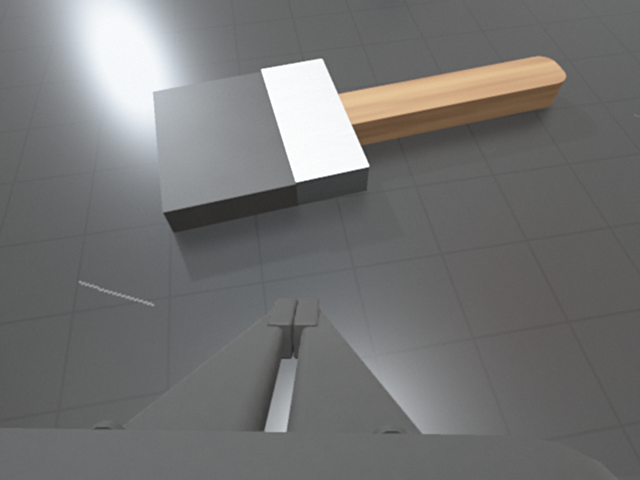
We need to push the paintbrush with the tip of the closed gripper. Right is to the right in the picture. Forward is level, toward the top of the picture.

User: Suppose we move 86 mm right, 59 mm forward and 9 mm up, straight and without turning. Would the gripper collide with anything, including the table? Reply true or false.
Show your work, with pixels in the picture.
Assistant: Path of the gripper's tip: [298, 314] to [546, 146]
Height above the table: 6 mm to 14 mm
Nothing is in the way.
Answer: false

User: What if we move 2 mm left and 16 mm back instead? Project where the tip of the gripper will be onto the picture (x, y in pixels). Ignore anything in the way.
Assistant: [288, 366]

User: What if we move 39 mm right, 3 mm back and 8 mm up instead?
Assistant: [437, 310]
